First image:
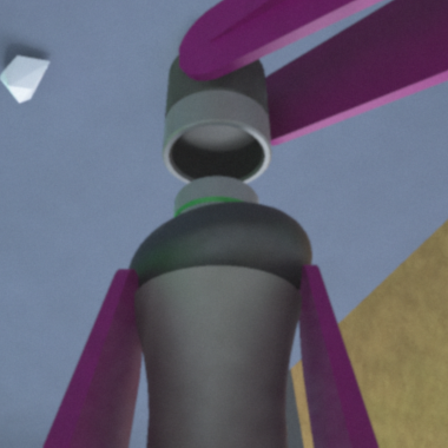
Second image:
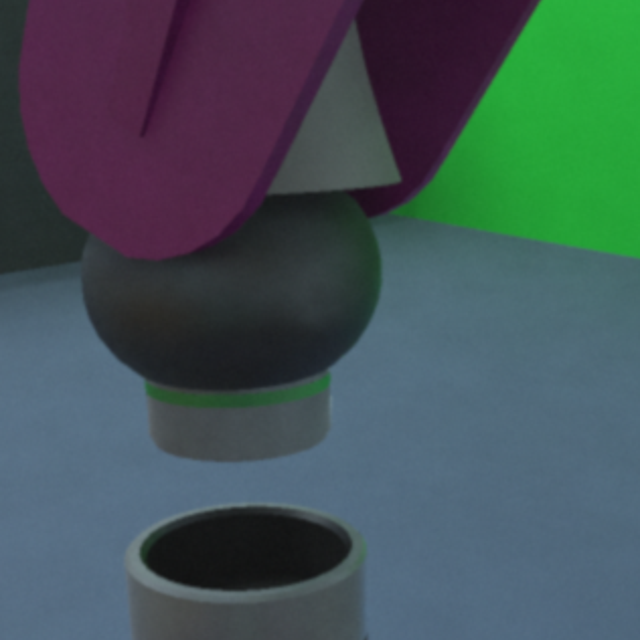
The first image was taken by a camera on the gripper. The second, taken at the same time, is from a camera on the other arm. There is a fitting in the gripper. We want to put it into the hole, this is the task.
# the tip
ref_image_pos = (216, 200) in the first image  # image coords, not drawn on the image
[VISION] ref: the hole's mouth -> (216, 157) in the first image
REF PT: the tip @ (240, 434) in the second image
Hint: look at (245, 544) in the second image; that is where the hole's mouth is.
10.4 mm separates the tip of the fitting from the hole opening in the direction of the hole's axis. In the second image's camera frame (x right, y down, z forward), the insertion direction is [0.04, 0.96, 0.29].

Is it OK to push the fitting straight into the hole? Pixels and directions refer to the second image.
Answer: Yes. It's lined up and straight, so guide it straight in.
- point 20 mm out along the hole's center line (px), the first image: (216, 245)
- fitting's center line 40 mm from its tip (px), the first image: (217, 434)
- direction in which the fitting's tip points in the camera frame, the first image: [-0.01, -0.75, 0.66]
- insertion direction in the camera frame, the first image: [-0.01, -0.75, 0.67]
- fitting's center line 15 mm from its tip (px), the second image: (232, 262)
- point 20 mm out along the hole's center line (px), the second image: (235, 326)
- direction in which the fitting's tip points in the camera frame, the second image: [0.04, 0.96, 0.29]
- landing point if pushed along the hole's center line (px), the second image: (245, 544)
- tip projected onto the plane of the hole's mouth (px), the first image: (217, 157)
